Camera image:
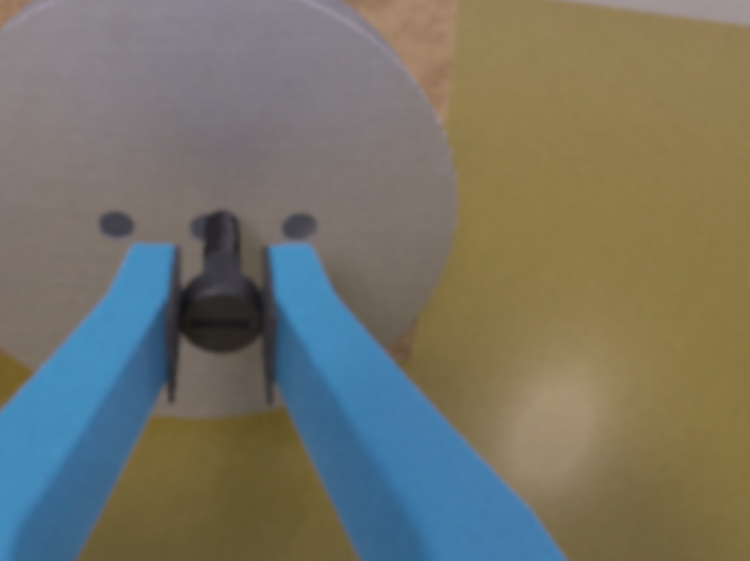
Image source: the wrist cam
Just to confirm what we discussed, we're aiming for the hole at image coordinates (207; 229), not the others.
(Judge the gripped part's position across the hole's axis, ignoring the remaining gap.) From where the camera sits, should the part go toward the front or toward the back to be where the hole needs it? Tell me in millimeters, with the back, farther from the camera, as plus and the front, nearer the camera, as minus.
+8.3 mm

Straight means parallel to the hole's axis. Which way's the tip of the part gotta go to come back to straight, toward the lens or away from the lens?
Toward

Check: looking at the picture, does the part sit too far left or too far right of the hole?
Too far right

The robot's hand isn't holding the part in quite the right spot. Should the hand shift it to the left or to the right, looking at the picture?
It should shift it to the left.
